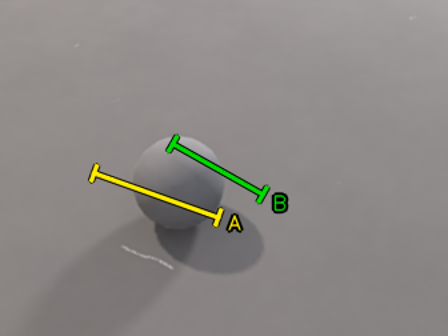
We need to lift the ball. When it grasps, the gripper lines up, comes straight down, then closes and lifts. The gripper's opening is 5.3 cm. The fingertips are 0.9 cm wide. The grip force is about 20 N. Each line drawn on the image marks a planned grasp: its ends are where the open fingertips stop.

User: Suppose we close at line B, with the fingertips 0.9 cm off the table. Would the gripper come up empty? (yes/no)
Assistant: yes
